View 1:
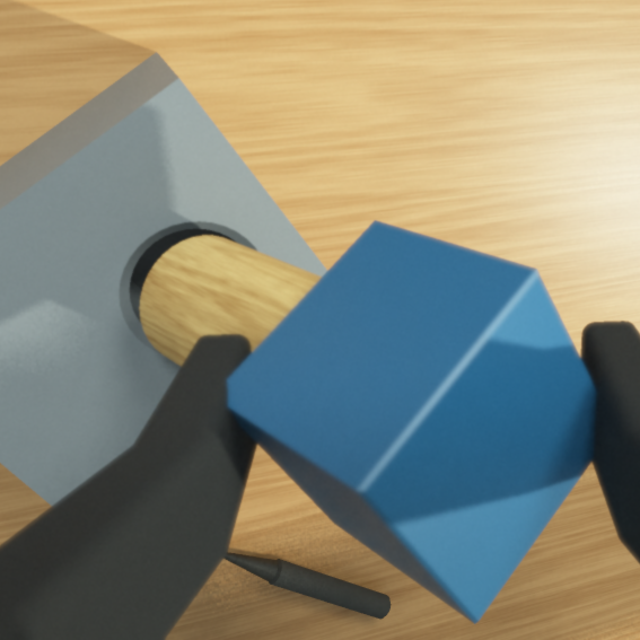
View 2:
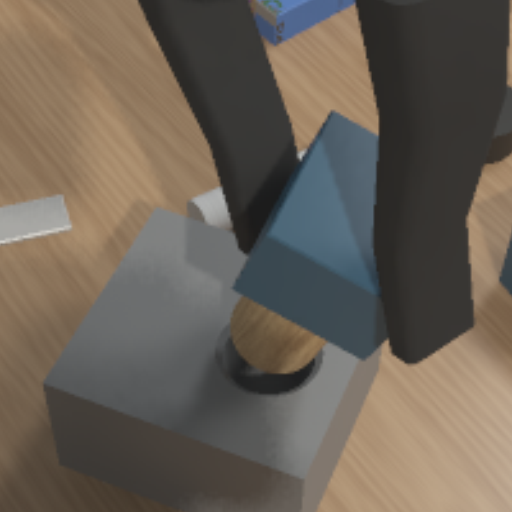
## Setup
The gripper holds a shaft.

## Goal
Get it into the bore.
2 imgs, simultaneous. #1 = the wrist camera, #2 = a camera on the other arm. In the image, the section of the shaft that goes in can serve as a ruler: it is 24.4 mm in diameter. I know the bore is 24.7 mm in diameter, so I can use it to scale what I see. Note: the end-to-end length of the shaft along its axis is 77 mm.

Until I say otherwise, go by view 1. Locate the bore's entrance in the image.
(196, 292)
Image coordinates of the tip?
(201, 299)
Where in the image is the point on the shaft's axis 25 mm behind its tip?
(277, 338)
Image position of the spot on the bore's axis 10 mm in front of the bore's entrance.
(203, 311)
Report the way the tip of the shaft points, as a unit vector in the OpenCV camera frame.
[-0.67, -0.25, 0.70]
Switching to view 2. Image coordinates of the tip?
(275, 329)
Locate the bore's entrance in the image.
(269, 351)
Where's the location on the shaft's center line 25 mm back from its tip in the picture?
(302, 295)
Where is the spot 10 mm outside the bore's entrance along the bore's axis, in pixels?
(270, 329)
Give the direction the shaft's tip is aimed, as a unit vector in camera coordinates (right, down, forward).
[-0.31, 0.35, 0.88]
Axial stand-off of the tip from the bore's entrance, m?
0.0087 m
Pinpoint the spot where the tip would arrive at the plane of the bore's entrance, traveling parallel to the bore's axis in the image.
(274, 348)
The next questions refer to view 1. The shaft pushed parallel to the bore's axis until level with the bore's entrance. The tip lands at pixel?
(195, 283)
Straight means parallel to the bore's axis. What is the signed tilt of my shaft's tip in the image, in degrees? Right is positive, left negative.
-21°
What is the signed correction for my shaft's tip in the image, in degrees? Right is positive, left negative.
21°
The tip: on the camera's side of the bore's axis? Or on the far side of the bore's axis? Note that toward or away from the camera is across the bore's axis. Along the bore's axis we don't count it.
Camera's side
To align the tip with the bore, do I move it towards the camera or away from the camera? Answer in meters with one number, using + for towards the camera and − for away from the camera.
-0.0017
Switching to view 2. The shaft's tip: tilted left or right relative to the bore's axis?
Left
